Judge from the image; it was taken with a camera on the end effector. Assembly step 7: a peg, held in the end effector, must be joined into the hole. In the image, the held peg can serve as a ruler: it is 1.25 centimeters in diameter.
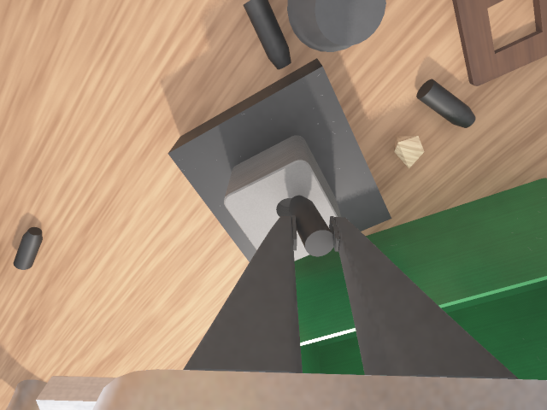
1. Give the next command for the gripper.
Swing the peg's rear end 11 degrees to the left, pivoting on its tip. Move the peg 0.46 cm to the left and 0.38 cm further from the camera. Then push it straight in.
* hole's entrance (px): [289, 209]
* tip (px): [298, 203]
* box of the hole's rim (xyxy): [276, 198, 302, 220]
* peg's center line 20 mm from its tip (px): [309, 223]
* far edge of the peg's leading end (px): [298, 210]
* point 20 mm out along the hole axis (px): [290, 232]

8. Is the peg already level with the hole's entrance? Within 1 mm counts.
yes
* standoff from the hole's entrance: 0.10 cm
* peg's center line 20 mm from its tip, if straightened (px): [300, 225]
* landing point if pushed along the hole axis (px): [297, 202]
